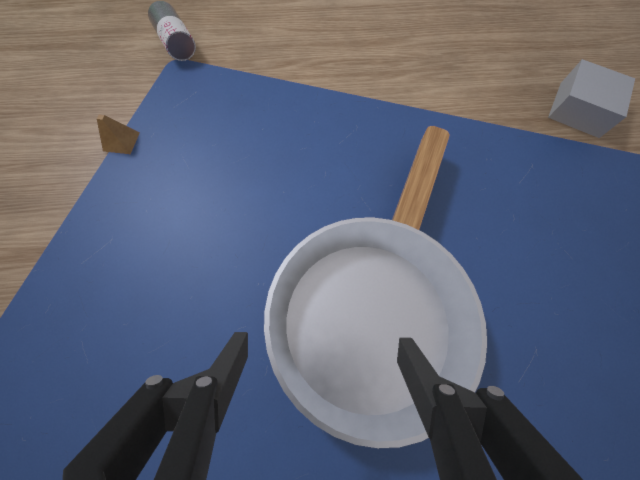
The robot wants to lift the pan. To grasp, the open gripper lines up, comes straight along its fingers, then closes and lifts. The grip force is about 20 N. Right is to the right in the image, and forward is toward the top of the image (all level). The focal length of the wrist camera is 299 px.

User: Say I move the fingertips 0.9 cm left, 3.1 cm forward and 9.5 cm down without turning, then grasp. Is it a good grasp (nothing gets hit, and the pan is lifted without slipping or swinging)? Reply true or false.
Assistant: false

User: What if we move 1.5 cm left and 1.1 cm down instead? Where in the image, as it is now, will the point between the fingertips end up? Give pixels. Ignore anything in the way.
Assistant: (289, 348)

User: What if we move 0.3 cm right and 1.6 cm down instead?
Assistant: (327, 349)

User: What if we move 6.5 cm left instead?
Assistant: (170, 347)

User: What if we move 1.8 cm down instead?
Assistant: (321, 349)
